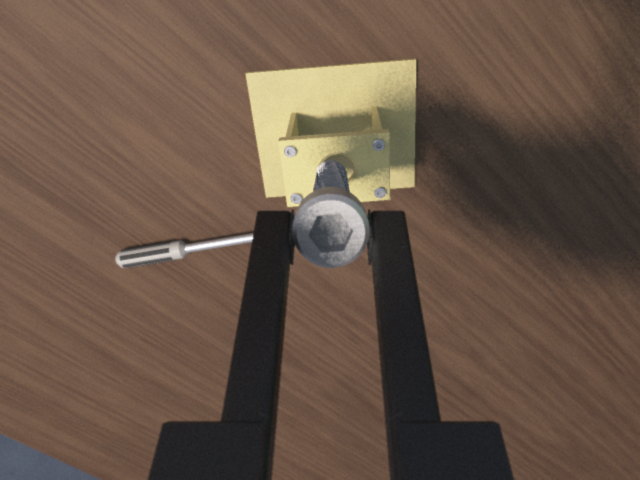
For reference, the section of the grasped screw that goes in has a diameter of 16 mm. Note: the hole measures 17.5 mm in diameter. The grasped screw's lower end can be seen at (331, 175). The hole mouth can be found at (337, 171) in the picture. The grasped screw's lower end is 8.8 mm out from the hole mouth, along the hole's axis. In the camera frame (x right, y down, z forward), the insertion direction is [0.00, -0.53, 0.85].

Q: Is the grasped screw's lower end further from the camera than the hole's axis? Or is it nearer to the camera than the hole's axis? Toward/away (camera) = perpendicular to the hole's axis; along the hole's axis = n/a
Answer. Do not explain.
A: nearer
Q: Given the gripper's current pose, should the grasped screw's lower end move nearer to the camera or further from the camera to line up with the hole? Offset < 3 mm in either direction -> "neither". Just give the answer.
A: neither
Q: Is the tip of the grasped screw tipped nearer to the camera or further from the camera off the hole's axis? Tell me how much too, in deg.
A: 13° further
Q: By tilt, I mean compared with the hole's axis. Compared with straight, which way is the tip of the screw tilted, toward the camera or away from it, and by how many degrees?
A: Away from the camera, 13°
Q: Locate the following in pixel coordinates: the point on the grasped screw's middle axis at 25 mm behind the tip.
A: (331, 186)
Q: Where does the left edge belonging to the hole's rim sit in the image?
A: (320, 171)
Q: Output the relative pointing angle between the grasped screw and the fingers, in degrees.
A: 24
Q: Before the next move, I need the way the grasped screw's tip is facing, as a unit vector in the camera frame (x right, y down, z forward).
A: [0.00, -0.32, 0.95]
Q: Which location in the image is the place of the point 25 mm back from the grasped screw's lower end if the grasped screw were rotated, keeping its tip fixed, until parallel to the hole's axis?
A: (331, 198)
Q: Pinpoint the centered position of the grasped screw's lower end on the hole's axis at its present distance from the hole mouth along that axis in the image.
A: (337, 178)
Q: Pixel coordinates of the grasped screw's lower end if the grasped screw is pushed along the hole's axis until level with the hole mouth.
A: (331, 168)
